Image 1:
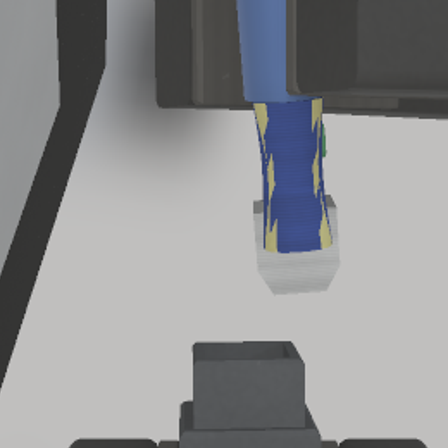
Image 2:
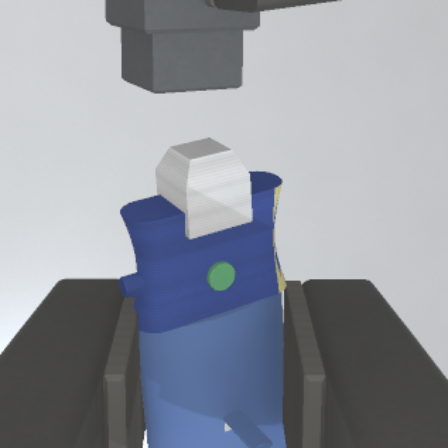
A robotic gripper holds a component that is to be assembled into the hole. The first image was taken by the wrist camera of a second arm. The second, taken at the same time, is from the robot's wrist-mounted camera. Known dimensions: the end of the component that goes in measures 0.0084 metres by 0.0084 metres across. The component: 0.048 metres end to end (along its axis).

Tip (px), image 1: [299, 286]
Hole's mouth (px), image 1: [245, 350]
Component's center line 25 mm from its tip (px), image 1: [281, 49]
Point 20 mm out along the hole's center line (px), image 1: [244, 163]
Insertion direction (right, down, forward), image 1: [0.01, 0.99, 0.10]
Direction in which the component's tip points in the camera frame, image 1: [0.08, 0.97, 0.21]
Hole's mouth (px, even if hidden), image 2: [180, 84]
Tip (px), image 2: [200, 148]
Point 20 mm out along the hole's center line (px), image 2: [181, 240]
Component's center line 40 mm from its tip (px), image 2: [220, 433]
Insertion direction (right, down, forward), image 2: [0.00, -0.98, -0.18]
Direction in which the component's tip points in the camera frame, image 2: [-0.06, -0.95, -0.29]
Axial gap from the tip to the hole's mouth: 6.8 mm
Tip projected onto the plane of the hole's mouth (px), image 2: [200, 91]
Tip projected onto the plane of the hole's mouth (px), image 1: [299, 349]
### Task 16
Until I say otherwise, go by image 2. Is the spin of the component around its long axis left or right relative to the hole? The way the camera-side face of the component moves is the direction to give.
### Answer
Right
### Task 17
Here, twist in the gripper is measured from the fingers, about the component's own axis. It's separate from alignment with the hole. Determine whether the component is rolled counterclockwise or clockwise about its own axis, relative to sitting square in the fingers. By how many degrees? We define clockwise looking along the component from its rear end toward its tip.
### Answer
Clockwise, 28 deg
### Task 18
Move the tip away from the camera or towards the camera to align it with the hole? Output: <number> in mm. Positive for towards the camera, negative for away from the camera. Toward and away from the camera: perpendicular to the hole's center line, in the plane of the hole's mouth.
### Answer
-5.2
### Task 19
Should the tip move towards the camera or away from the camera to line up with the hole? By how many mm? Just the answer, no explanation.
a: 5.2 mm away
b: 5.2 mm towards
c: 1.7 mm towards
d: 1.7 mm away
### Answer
a
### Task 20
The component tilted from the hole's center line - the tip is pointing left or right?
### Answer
Left
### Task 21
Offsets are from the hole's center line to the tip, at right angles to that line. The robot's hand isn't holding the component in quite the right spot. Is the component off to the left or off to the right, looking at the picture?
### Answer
It's off to the right.
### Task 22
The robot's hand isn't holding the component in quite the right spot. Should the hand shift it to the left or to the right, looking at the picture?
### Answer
It should shift it to the left.
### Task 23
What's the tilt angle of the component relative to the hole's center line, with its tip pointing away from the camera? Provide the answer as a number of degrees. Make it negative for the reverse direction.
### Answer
-7
